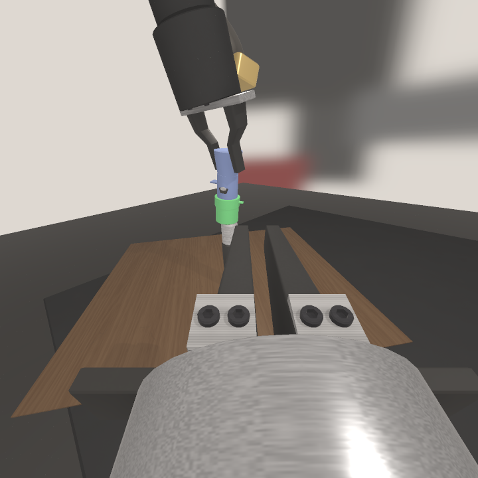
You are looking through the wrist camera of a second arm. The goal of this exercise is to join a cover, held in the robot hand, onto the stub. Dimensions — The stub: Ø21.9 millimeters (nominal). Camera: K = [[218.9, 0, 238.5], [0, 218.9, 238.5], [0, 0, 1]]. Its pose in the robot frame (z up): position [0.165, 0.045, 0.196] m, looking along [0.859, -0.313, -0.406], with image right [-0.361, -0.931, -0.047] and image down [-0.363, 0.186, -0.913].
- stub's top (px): (229, 222)
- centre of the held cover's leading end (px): (226, 219)
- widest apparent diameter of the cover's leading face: 22 px
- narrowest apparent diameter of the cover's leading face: 10 px
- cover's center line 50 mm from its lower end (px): (227, 182)
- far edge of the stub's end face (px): (228, 220)
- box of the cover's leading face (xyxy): [215, 215, 238, 224]
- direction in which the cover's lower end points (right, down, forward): [-0.05, 0.86, 0.51]
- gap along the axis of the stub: 2.3 mm
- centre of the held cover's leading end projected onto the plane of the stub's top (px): (227, 221)
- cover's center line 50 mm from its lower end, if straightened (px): (224, 181)
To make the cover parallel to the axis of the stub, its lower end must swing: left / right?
right
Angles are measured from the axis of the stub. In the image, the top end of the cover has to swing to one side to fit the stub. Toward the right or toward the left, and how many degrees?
Toward the left, 4.8°
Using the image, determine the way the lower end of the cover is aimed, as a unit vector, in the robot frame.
[0.14, 0.04, -0.99]
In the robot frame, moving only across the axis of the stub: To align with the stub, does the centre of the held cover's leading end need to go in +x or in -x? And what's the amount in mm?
Unclear from this view: probably between 14.0 mm -x and 1.0 mm -x. I'd look again from closer, or from another side.
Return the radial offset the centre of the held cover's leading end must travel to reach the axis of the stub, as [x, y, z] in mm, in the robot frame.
[-6.1, -0.9, 0.0]
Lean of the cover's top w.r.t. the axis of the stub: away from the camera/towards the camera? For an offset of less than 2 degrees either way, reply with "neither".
towards
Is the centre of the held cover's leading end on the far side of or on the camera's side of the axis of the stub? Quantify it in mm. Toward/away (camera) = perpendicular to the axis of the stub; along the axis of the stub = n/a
Unclear from this view: somewhere between 4.0 mm to the camera's side and 12.0 mm to the far side. A closer look or another angle would help.
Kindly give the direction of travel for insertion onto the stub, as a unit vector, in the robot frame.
[0.00, 0.00, -1.00]
